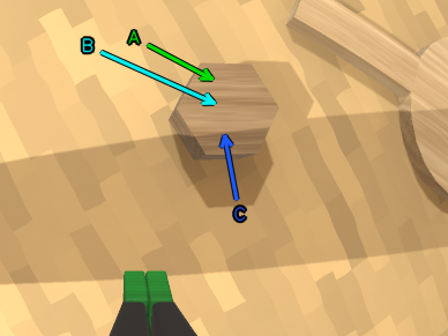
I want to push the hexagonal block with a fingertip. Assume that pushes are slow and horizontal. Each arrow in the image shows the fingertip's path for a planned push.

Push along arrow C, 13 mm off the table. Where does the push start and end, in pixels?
From (236, 198) to (224, 136)

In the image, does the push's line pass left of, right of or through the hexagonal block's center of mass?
Through it

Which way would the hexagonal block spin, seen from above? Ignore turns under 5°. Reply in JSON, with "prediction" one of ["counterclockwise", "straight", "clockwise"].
{"prediction": "straight"}
